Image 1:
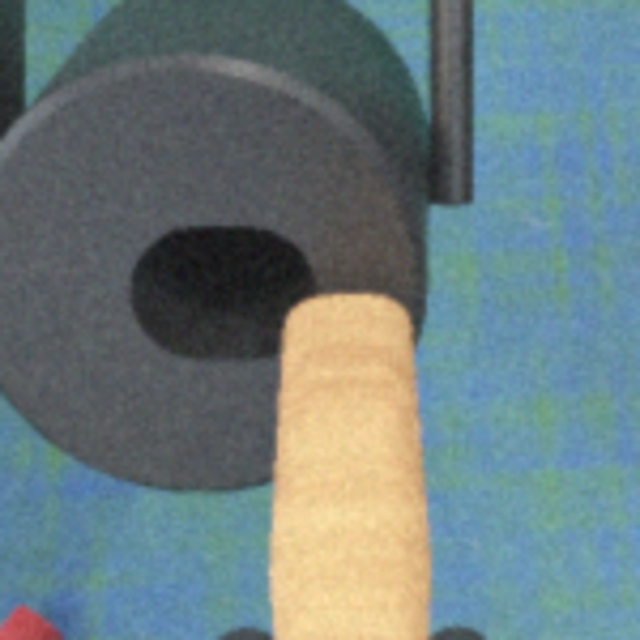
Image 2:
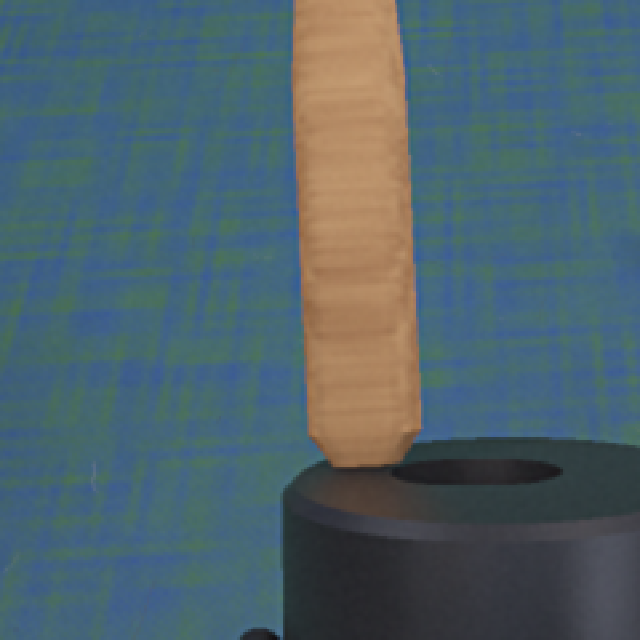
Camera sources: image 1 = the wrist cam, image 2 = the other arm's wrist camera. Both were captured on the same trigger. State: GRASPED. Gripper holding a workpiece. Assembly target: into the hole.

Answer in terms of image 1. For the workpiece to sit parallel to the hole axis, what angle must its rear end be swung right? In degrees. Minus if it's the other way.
-4
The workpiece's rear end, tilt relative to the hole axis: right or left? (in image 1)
Right
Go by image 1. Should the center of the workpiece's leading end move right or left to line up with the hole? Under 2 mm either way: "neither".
Left
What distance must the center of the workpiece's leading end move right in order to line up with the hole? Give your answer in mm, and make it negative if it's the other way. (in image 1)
-14.5
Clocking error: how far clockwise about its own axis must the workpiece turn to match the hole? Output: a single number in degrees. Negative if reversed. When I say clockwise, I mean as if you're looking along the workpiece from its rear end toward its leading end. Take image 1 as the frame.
0
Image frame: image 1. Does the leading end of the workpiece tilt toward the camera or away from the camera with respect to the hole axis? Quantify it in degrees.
Toward, 4 degrees
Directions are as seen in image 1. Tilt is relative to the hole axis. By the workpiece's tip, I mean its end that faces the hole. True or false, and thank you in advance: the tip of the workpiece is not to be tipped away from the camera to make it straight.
False
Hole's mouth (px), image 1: (223, 293)
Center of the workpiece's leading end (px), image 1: (347, 317)
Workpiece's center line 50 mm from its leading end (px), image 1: (350, 572)
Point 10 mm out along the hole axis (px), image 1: (213, 327)
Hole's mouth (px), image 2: (476, 471)
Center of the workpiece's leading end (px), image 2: (367, 463)
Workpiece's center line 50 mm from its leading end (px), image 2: (348, 76)
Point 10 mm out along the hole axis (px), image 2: (476, 392)
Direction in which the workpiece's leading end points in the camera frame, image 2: [0.05, 1.00, -0.03]
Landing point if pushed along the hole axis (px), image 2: (367, 467)
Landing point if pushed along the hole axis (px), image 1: (348, 315)
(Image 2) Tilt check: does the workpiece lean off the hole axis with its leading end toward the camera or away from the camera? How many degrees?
Toward, 5 degrees
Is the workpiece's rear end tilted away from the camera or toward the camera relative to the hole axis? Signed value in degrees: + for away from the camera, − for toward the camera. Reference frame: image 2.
5
